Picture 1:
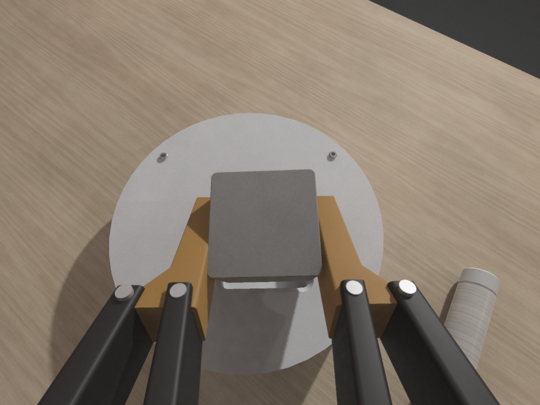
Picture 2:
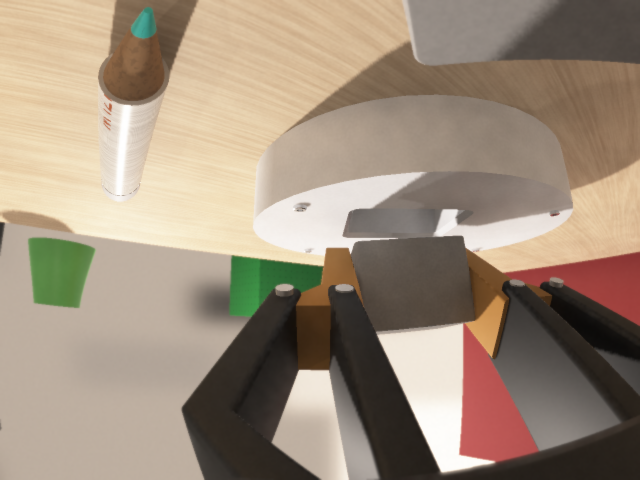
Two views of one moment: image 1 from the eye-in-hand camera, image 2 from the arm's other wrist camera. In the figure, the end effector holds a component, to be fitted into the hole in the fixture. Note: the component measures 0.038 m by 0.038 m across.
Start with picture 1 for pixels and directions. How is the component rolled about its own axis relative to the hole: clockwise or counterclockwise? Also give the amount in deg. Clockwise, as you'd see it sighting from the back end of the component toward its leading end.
0°
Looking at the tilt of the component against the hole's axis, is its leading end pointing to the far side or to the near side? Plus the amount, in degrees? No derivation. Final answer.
Far side, 6°
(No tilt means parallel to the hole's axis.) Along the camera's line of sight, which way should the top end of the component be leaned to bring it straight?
Away from the camera
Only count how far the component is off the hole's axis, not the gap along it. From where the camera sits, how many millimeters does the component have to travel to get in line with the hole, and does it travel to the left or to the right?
1.4 mm, to the left
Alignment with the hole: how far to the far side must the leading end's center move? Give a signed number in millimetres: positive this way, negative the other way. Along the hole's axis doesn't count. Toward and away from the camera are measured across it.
-0.1
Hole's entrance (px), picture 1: (264, 244)
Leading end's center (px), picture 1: (267, 237)
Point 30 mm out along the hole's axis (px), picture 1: (264, 222)
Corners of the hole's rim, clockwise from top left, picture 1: (224, 206), (304, 205), (309, 287), (220, 288)
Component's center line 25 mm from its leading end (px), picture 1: (264, 223)
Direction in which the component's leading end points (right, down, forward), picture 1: [0.04, 0.31, 0.95]
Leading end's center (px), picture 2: (399, 253)
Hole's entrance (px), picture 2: (402, 225)
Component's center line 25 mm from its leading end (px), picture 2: (407, 320)
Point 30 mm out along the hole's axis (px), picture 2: (405, 305)
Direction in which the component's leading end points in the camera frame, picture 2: [-0.05, -0.95, 0.30]
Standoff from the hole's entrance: 10.6 mm
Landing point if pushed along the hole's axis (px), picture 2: (398, 225)
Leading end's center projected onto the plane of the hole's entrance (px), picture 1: (267, 243)
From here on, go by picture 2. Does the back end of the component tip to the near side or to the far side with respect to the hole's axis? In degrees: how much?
Near side, 5°
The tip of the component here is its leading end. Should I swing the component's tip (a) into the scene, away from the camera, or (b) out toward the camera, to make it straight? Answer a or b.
b
